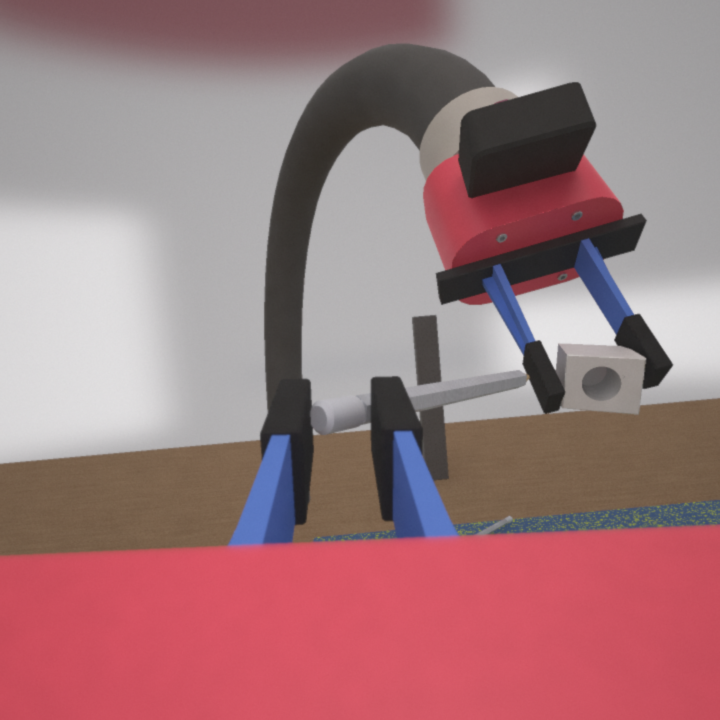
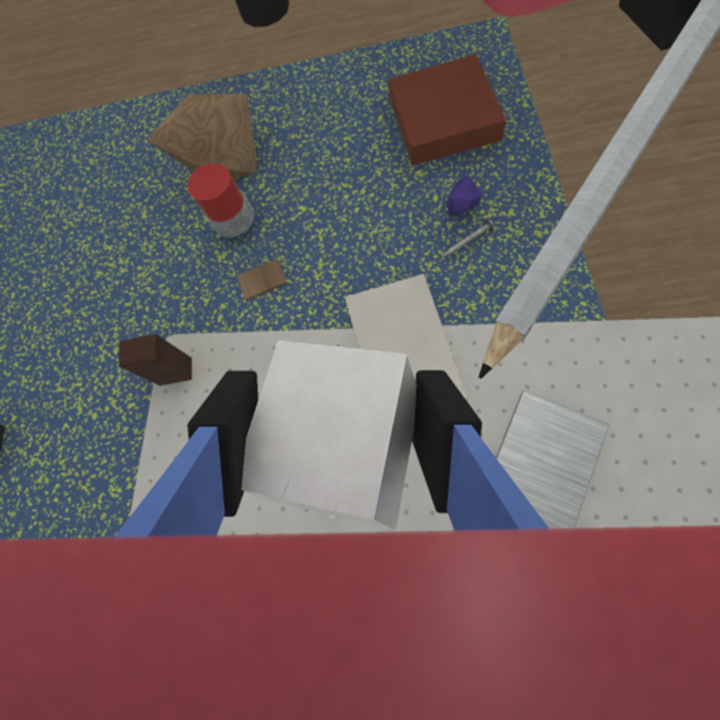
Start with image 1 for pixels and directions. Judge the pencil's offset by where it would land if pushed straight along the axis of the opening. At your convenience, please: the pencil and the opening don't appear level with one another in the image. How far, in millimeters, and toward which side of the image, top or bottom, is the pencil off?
Toward the top, 1.0 mm
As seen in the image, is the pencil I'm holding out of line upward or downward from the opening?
upward
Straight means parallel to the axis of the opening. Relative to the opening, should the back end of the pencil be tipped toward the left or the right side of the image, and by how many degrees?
Toward the right side, 24 degrees
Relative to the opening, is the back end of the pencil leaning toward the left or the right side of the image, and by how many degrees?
Toward the left side, 24 degrees
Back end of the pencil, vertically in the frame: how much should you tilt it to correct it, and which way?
6°, down
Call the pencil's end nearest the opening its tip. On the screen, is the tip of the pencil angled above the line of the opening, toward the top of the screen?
No
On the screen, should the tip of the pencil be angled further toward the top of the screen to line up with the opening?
Yes
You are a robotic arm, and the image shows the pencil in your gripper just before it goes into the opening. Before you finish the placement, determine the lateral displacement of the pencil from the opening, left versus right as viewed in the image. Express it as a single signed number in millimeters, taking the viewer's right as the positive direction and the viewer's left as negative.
-26.0 mm
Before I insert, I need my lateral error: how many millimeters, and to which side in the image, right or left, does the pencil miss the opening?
26.0 mm, left
